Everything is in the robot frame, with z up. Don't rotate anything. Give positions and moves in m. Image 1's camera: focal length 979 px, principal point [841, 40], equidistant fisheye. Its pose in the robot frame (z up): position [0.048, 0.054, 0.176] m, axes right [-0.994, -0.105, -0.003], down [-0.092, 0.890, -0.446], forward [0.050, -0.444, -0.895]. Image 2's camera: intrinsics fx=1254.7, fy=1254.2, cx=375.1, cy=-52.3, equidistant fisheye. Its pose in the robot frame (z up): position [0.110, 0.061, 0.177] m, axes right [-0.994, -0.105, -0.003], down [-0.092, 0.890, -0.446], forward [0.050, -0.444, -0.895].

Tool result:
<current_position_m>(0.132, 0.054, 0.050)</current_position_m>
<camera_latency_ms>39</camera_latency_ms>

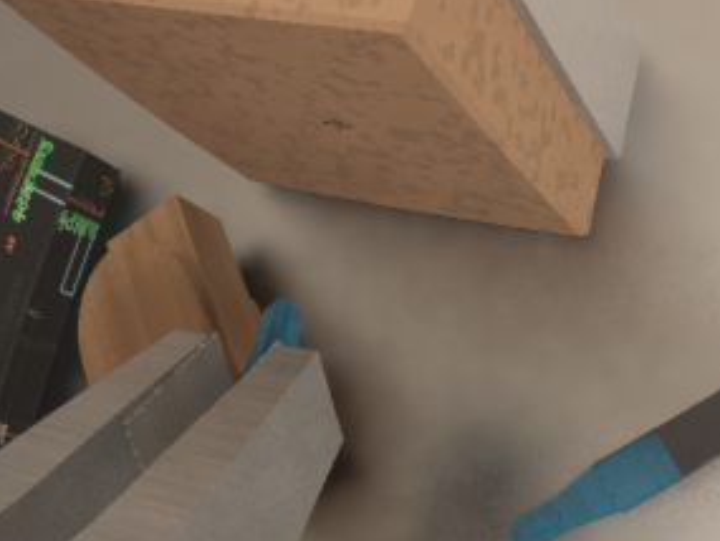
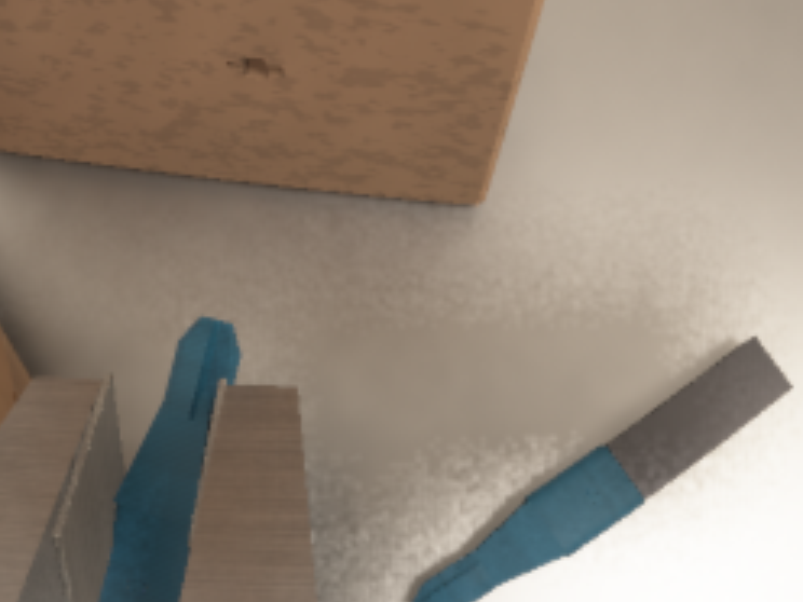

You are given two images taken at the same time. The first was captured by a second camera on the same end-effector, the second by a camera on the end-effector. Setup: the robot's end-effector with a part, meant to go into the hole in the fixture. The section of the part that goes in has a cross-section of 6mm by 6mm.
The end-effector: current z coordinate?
0.050 m

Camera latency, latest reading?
39 ms
